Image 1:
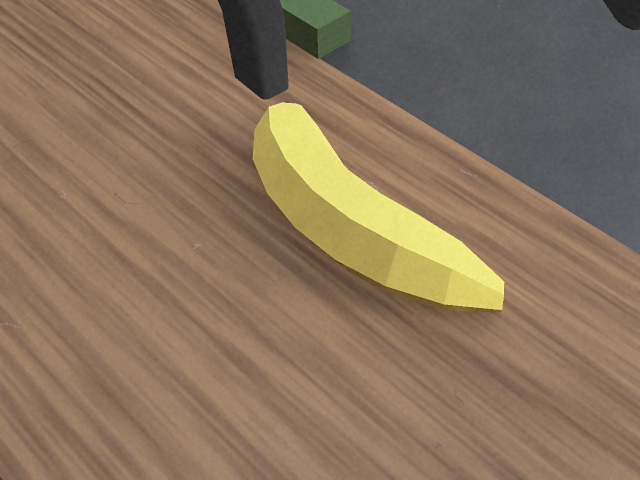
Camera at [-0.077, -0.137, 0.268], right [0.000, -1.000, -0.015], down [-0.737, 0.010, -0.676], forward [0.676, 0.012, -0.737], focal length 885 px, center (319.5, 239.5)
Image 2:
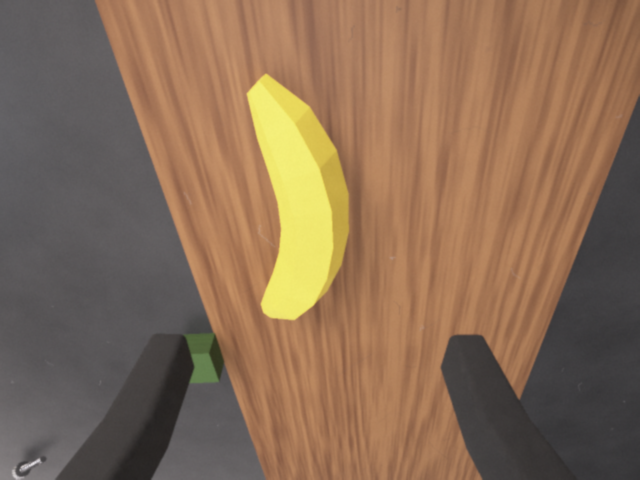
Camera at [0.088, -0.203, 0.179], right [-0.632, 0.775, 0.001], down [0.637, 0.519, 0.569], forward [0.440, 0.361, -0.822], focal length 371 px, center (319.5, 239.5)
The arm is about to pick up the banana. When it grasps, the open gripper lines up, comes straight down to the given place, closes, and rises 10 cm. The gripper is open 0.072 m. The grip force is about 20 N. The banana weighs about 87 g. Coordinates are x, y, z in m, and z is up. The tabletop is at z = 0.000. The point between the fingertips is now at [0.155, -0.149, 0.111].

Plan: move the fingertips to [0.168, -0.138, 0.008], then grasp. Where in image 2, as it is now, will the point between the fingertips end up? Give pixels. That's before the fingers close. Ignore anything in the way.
[318, 216]

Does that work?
Yes.
